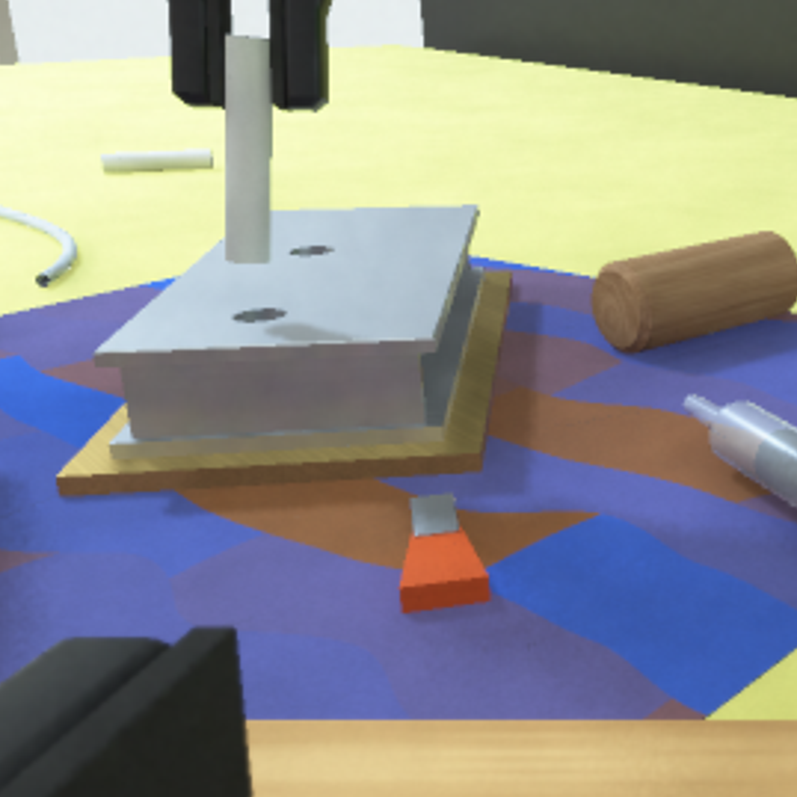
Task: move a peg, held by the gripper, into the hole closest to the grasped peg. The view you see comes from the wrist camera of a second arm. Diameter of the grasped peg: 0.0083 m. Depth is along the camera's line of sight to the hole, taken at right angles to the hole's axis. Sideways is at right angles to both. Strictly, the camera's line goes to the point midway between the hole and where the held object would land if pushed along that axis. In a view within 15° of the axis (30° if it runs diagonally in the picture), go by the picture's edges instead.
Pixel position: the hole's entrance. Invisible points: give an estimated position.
(259,315)

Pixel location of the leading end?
(248,260)

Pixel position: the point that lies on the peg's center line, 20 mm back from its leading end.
(248,157)

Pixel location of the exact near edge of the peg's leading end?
(248,264)

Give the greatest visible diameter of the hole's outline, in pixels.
55 px

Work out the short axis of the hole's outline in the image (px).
13 px

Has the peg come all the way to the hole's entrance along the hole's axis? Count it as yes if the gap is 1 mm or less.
no

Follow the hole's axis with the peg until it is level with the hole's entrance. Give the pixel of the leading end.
(255,318)

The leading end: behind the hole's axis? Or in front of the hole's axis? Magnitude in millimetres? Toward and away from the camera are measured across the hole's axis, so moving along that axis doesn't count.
Can't tell exactly from this view: probably between 10 mm in front and 0 mm. A closer look or another angle would help.

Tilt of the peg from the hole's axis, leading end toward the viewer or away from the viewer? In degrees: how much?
toward, 1 degree

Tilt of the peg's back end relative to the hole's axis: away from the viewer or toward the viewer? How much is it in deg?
away, 1 degree

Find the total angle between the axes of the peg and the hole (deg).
7 degrees
